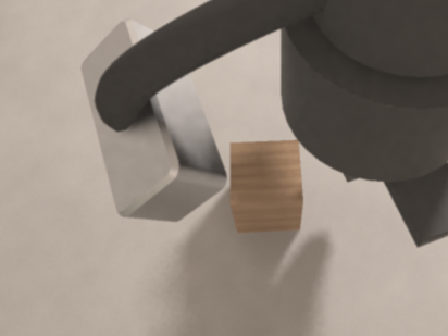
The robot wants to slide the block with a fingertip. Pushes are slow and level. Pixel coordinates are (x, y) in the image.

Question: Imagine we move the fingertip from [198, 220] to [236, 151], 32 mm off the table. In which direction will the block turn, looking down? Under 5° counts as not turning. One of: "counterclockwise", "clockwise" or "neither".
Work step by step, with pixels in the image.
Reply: In the image, it goes mostly up.
The center of mass is at [266, 188]. Projected to the push's height, it's at [266, 177].
The push's line passes left of the center of mass.
Pushing up, left of the center of mass, turns it clockwise.
Answer: clockwise
